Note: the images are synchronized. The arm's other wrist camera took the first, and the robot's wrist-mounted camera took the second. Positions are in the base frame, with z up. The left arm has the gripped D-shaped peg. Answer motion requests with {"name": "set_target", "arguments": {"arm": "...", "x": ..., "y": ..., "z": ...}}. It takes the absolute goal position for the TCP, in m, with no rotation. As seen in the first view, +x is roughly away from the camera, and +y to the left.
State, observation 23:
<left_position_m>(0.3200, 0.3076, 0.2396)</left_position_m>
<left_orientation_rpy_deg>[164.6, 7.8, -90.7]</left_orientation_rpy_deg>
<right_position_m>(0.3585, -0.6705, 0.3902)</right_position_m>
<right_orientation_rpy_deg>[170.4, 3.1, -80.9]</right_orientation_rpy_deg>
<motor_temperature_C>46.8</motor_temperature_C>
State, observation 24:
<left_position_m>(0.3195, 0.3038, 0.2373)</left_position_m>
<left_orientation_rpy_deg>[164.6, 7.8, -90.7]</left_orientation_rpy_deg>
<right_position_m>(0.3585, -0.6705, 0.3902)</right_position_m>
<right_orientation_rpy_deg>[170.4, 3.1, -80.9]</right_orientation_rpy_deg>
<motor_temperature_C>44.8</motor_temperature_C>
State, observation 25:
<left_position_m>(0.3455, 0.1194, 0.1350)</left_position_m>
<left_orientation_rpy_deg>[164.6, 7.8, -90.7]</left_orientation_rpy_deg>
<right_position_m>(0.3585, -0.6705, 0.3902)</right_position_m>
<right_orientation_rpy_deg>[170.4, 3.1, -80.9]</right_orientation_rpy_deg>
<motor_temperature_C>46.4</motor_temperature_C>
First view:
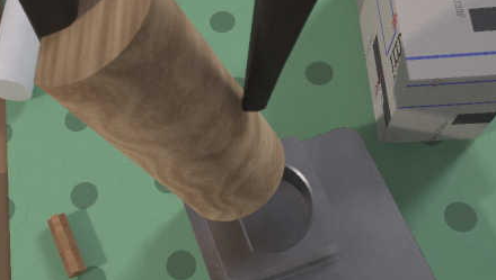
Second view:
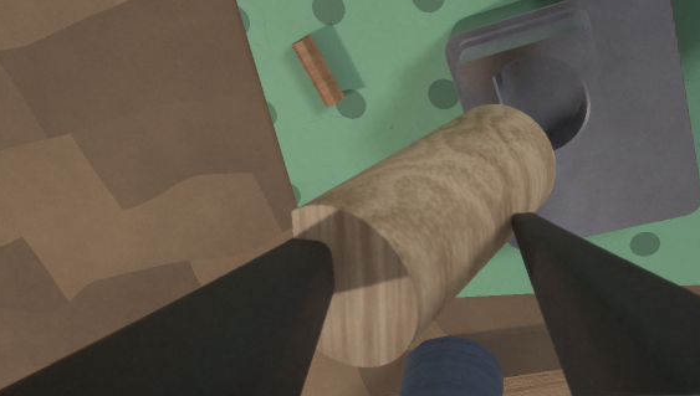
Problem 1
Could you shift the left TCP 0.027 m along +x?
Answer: {"name": "set_target", "arguments": {"arm": "left", "x": 0.3725, "y": 0.1194, "z": 0.1350}}
